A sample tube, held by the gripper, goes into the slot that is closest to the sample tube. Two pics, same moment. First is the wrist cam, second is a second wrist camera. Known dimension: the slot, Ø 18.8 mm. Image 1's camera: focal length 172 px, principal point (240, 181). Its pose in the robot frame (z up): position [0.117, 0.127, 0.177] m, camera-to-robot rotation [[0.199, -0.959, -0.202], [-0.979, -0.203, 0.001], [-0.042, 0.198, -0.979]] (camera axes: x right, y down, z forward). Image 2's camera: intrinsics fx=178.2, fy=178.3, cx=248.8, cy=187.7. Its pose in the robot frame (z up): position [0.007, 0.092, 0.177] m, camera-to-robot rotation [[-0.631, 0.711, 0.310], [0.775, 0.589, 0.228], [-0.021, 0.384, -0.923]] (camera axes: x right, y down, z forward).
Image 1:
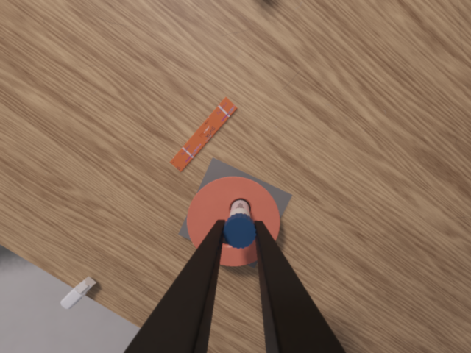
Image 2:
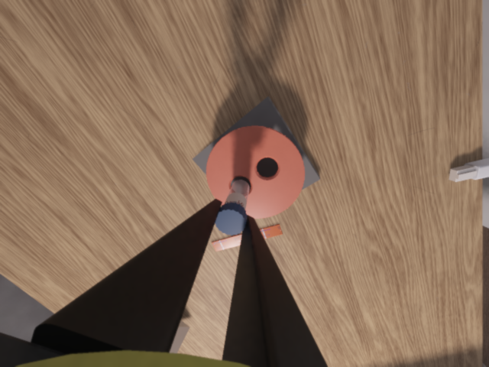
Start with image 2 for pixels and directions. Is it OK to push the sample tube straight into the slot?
Yes. It's lined up and straight, so push it straight in.
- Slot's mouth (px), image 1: (240, 209)
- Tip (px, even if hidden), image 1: (240, 208)
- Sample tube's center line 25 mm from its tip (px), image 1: (239, 217)
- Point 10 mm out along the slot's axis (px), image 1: (240, 212)
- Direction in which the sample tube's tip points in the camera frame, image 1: [0.01, -0.13, 0.99]
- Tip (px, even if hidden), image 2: (240, 187)
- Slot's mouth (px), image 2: (240, 186)
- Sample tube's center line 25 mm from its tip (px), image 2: (236, 201)
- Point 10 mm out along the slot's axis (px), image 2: (239, 191)
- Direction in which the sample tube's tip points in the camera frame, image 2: [0.09, -0.43, 0.90]
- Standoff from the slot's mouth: 0 mm
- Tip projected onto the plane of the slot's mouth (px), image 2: (240, 187)
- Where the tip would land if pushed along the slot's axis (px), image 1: (240, 208)
